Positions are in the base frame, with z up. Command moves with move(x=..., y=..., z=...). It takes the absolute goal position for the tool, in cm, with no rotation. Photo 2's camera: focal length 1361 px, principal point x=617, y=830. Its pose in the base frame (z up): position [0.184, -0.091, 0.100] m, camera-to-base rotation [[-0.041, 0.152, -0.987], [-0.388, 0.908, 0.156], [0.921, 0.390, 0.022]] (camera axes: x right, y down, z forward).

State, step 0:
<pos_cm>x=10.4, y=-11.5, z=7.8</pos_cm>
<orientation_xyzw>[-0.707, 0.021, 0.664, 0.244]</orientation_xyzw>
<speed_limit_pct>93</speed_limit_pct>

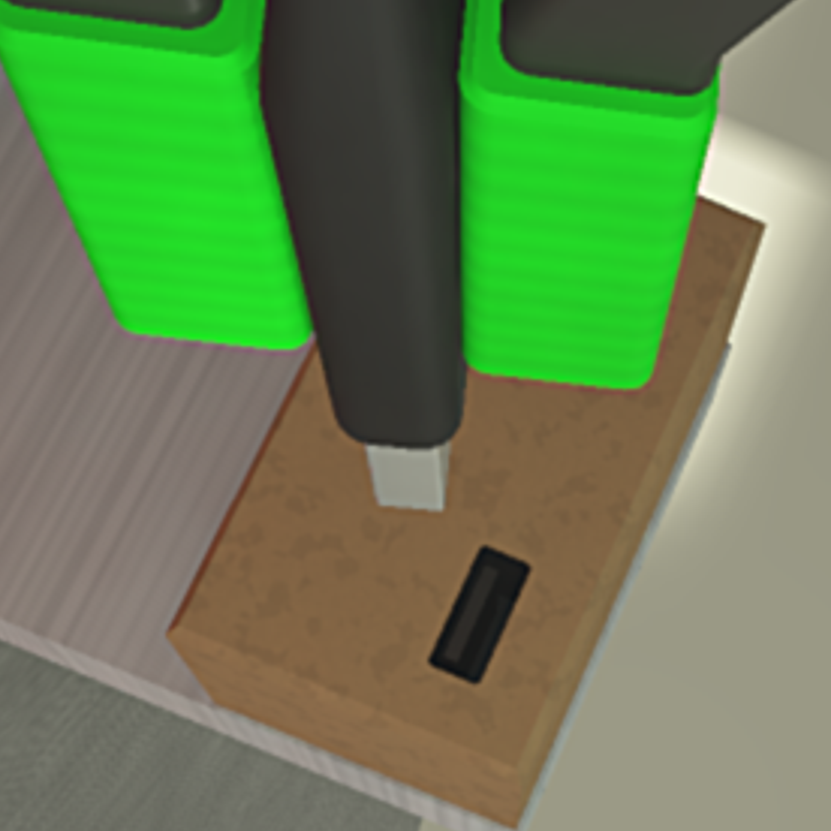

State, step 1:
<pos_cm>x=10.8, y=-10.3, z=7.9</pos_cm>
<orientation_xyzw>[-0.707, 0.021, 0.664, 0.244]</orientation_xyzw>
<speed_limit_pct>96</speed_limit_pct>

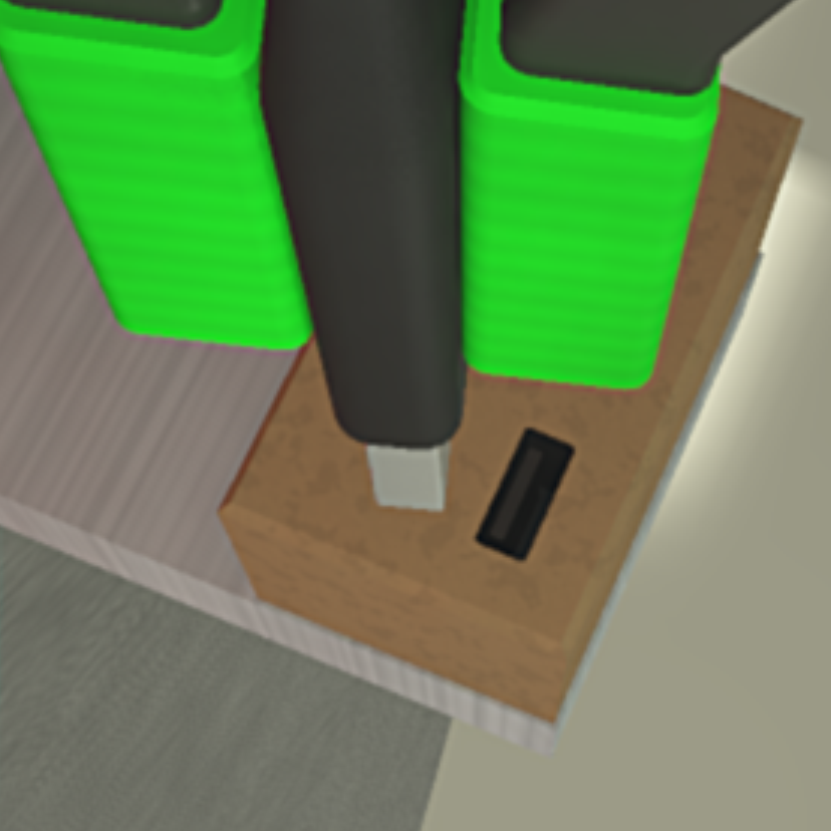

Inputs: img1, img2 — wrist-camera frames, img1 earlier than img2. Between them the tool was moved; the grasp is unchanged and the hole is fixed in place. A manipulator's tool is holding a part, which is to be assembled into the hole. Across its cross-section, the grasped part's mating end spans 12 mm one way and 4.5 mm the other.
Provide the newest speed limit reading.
96%
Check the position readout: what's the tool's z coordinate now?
7.9
